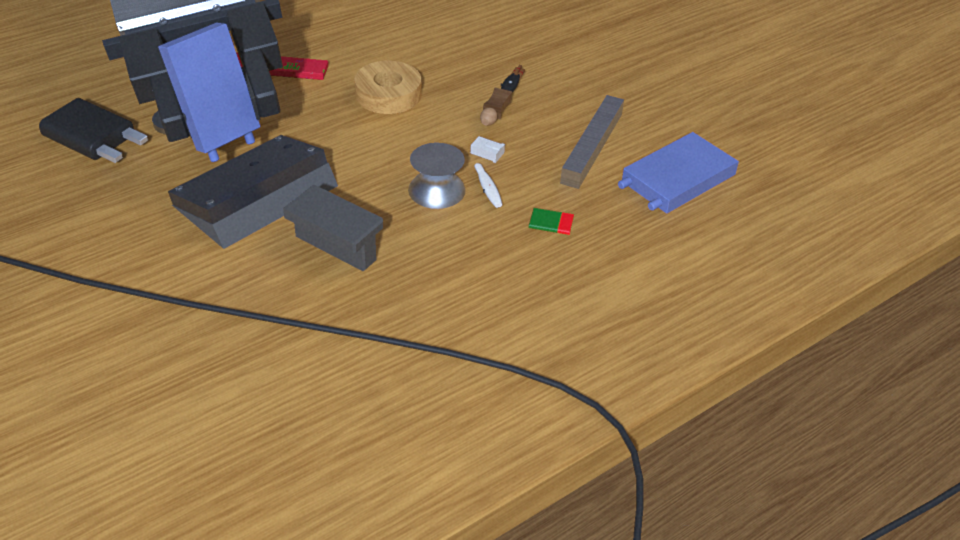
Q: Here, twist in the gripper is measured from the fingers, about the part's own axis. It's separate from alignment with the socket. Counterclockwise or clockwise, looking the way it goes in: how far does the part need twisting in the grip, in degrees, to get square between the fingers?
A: clockwise, 25 degrees

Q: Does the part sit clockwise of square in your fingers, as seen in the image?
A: No

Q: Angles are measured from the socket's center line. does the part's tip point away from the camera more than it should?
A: no

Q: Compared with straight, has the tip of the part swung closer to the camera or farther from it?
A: closer

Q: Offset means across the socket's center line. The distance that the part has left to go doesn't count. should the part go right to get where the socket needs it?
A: yes

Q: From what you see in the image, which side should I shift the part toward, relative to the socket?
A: The right

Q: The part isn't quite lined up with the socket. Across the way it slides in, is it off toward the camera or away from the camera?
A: toward
